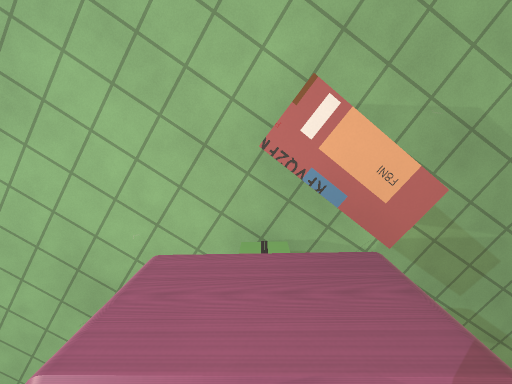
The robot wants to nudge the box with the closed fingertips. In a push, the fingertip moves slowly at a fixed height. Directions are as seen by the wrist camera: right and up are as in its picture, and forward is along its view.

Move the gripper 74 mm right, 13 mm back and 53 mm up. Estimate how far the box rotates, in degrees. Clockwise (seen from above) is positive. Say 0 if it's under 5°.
-45

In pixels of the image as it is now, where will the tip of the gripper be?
[385, 172]

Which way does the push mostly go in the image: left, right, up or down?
right

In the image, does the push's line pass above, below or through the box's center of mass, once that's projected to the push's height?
Below it

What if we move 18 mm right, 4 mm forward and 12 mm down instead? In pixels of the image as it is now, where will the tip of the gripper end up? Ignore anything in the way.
[290, 266]

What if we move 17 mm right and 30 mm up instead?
[288, 207]

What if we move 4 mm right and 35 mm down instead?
[270, 302]

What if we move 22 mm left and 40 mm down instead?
[232, 309]

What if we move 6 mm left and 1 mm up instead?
[255, 250]

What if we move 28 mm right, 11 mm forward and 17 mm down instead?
[301, 270]
